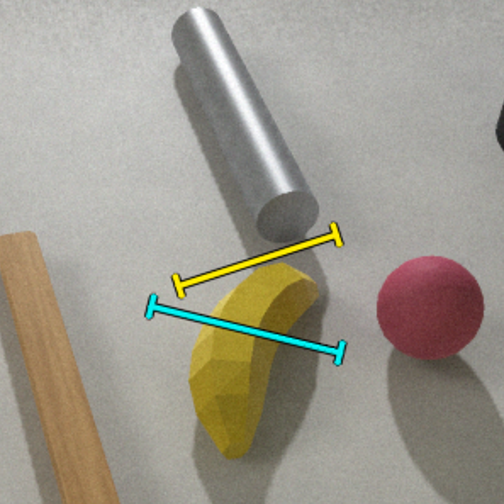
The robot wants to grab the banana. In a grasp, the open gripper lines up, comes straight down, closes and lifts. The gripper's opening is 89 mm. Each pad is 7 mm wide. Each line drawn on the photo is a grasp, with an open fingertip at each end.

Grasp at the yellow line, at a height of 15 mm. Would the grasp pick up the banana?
No.
